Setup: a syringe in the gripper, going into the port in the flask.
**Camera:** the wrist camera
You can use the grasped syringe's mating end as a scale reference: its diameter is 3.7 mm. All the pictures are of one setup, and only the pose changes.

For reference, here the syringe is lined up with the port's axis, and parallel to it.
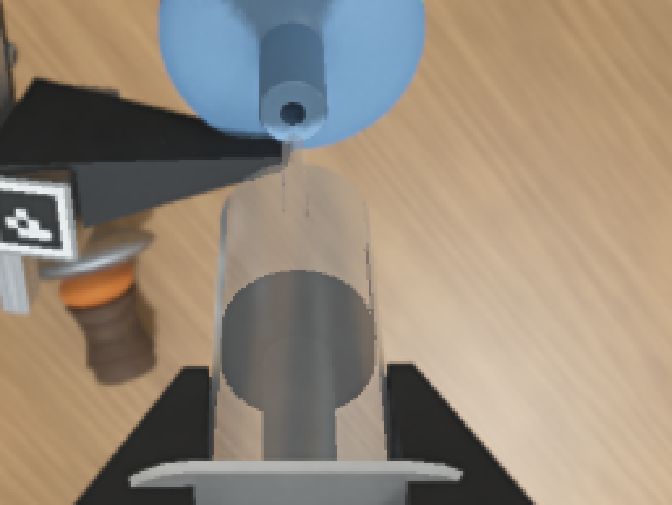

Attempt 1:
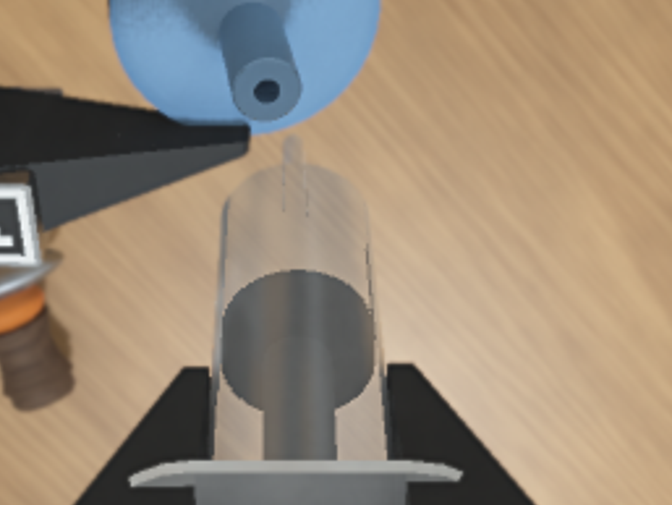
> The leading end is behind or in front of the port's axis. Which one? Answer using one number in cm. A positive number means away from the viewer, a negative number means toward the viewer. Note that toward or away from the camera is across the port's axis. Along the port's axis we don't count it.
0.50
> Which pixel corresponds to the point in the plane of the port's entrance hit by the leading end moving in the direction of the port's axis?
x=286, y=116
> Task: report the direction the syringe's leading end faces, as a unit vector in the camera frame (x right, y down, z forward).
[-0.01, -0.67, 0.75]
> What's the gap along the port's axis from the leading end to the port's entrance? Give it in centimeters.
0.80 cm

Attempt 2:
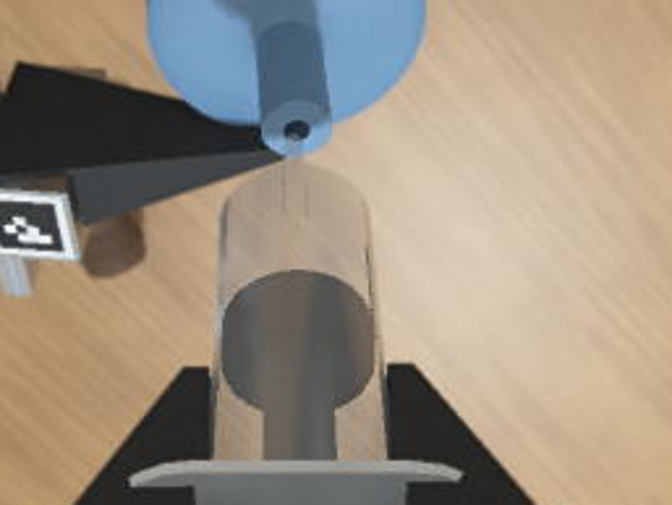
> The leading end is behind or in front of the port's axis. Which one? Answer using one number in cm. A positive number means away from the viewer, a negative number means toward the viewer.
0.08
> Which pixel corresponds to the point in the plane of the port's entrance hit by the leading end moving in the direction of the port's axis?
x=293, y=135
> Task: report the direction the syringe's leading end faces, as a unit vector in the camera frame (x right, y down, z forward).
[-0.01, -0.67, 0.75]
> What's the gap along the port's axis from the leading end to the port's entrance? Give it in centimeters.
0.16 cm
